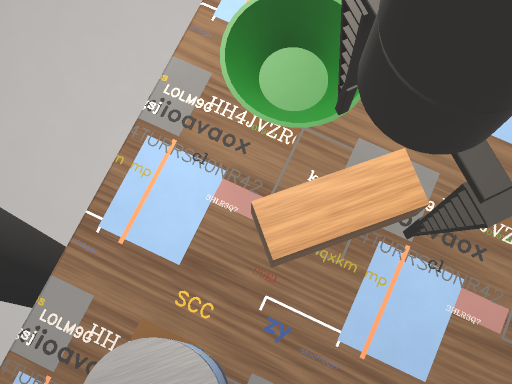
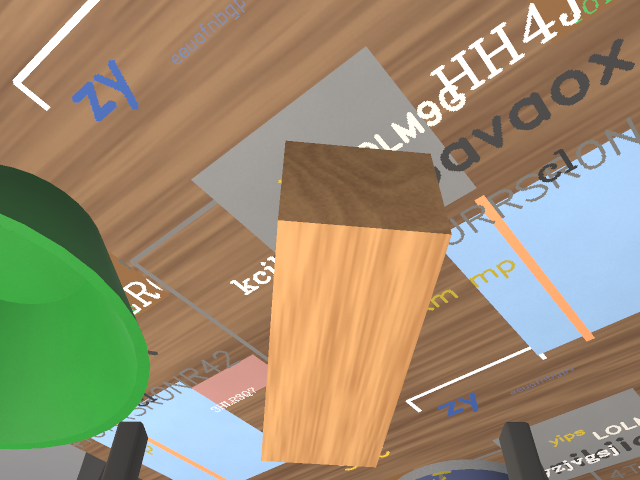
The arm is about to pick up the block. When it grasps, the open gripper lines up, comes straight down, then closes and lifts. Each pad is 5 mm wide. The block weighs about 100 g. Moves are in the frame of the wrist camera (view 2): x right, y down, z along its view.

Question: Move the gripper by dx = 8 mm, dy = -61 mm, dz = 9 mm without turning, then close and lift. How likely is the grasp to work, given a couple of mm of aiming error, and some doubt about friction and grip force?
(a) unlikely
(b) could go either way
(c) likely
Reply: a
